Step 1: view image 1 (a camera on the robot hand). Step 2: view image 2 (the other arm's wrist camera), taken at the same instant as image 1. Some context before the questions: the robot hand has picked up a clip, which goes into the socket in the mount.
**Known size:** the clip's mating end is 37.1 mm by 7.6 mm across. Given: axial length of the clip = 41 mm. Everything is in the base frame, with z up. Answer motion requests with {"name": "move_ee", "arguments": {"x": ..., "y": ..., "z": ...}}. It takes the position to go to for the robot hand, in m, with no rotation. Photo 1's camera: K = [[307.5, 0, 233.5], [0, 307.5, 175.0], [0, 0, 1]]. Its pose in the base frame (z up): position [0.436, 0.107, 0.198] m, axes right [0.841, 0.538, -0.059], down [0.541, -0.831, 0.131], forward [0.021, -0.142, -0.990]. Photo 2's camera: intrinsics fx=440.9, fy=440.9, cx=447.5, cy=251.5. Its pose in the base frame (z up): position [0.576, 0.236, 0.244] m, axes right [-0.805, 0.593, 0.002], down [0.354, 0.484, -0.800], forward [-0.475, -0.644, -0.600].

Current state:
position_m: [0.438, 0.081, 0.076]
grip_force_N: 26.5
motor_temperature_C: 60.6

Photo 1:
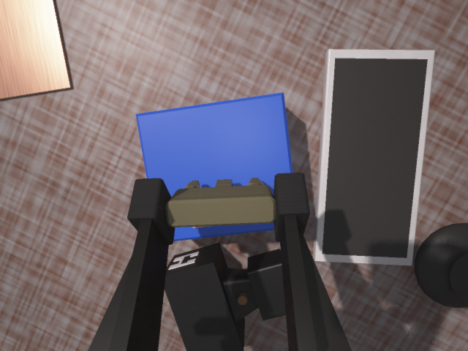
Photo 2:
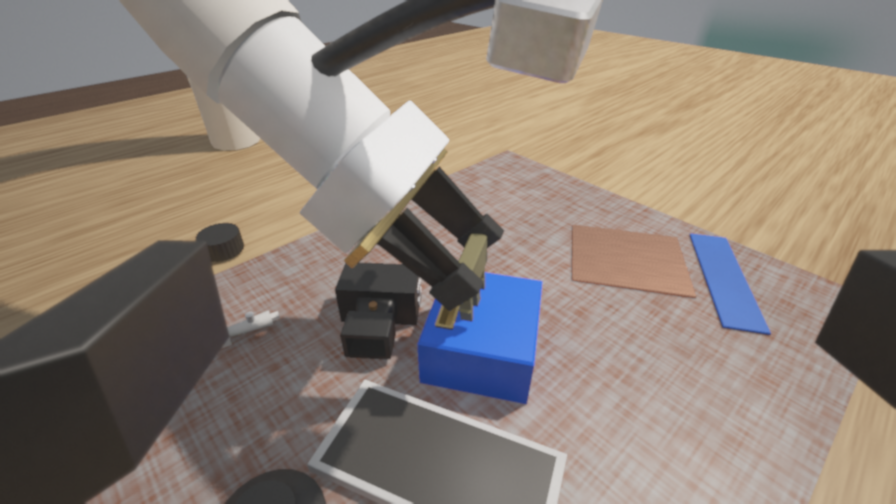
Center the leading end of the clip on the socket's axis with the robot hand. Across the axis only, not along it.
{"name": "move_ee", "arguments": {"x": 0.448, "y": 0.069, "z": 0.076}}
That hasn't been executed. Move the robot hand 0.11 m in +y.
{"name": "move_ee", "arguments": {"x": 0.438, "y": 0.191, "z": 0.076}}
